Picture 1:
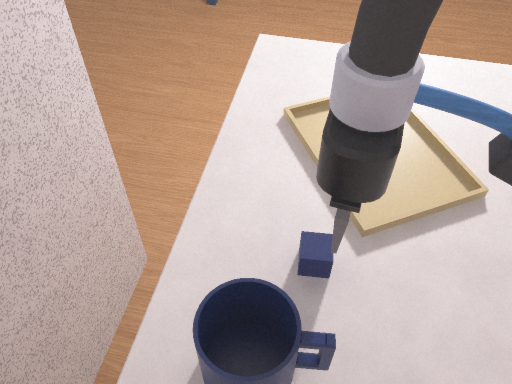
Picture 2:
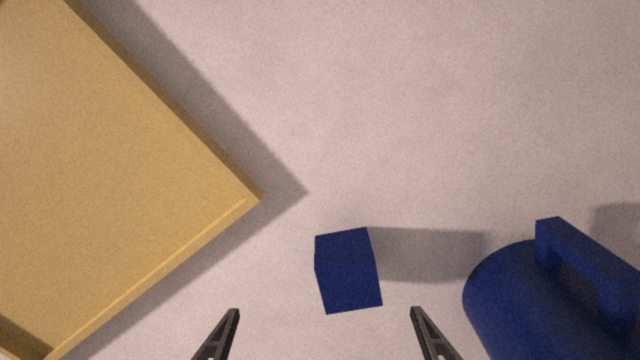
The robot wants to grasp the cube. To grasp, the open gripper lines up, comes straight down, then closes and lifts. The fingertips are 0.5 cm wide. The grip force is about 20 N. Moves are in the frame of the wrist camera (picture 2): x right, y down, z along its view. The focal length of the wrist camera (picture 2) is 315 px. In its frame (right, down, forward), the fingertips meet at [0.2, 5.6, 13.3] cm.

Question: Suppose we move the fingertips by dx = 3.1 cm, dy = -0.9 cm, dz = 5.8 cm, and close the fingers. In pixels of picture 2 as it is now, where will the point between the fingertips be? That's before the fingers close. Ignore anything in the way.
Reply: [373, 256]

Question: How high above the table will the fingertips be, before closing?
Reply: 1.0 cm

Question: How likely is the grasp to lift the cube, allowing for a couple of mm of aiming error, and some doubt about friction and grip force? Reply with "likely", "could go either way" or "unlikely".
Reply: could go either way

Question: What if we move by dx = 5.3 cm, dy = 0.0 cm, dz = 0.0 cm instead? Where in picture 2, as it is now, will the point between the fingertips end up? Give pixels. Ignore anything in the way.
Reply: [449, 311]

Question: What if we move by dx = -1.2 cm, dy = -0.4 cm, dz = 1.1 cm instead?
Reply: [298, 293]
